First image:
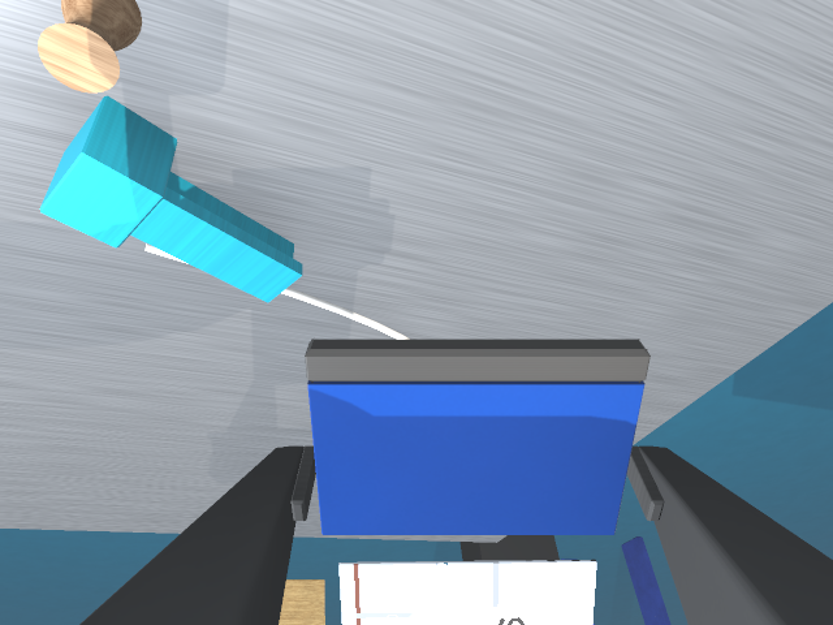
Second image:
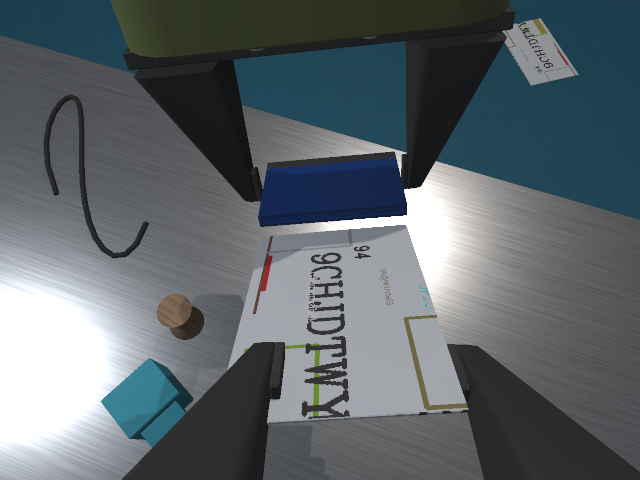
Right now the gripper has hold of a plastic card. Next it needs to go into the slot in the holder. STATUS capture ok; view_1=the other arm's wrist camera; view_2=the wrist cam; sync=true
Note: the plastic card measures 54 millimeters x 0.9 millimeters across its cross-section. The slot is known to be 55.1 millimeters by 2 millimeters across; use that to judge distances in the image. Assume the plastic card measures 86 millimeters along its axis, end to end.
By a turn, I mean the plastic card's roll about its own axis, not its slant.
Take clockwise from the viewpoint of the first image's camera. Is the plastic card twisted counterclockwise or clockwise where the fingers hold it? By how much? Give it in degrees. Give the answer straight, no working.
clockwise, 6°

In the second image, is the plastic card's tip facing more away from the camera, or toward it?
away
